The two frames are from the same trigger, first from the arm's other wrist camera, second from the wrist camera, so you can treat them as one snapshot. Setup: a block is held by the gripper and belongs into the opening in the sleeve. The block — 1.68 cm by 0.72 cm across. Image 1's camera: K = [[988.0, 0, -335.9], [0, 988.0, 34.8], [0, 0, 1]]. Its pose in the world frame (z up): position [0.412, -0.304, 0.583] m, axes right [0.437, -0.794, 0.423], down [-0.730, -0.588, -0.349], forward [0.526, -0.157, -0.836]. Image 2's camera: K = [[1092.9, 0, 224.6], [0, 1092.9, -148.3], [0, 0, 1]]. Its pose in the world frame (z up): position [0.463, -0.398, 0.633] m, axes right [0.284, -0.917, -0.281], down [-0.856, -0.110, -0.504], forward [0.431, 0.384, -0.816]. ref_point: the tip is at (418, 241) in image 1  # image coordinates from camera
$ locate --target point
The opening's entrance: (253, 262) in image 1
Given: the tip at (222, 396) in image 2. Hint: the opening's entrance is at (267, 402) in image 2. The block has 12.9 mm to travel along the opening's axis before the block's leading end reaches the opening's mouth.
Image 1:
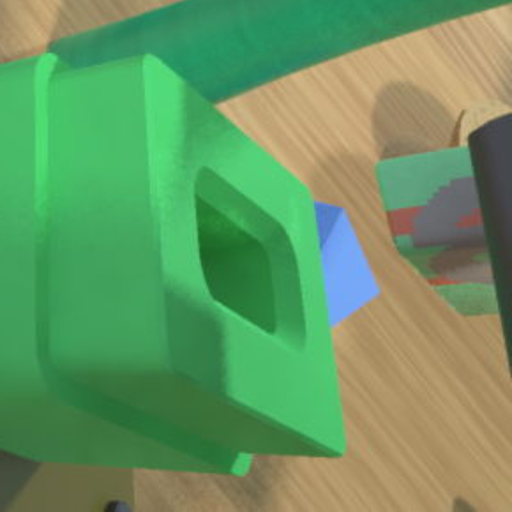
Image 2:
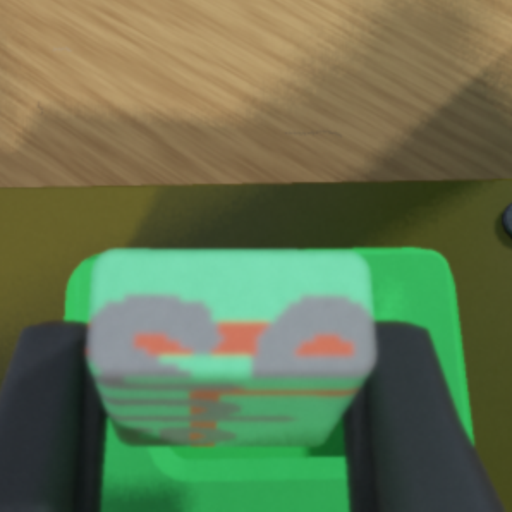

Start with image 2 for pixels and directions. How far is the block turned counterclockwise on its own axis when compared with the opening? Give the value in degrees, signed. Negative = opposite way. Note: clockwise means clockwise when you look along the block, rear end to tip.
-1
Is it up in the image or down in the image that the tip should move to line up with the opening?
up
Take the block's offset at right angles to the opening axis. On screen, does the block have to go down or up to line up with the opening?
Up
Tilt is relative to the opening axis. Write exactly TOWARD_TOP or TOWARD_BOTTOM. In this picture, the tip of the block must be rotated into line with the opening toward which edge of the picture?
TOWARD_TOP
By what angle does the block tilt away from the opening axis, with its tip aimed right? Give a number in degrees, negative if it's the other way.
-1
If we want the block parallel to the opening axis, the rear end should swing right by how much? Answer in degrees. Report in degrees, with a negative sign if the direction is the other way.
-1
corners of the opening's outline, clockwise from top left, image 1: (202, 180), (289, 246), (300, 339), (210, 282)
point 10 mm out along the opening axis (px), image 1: (390, 252)
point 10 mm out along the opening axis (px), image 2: (271, 390)
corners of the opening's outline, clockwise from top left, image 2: (166, 352), (365, 348), (373, 455), (165, 459)
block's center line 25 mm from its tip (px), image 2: (230, 320)
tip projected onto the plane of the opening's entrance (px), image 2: (222, 411)
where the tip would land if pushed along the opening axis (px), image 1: (233, 256)
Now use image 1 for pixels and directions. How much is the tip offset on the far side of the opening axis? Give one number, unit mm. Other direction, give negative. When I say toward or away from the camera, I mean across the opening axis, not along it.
-4
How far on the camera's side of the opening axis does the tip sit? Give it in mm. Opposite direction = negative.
4
